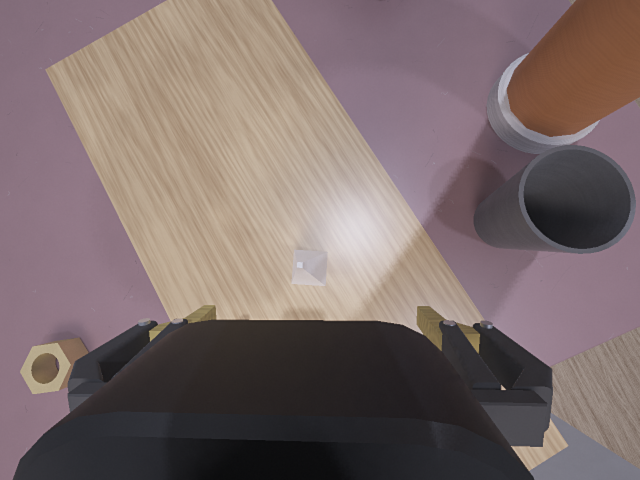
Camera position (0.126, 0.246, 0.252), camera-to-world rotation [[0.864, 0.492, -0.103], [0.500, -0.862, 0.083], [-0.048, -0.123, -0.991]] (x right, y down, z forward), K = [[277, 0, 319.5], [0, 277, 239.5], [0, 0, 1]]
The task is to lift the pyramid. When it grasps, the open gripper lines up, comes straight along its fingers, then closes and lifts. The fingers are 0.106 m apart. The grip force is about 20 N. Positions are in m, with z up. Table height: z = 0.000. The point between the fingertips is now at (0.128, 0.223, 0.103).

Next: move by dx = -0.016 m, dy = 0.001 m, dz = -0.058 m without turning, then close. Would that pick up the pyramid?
No

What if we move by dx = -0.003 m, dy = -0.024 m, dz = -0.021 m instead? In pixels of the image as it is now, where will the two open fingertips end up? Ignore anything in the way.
(206, 341) and (382, 343)

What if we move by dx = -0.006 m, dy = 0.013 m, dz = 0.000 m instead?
(219, 286) and (418, 286)

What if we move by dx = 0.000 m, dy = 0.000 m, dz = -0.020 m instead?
(229, 309) and (406, 310)

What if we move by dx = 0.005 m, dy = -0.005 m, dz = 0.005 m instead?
(215, 329) and (424, 331)
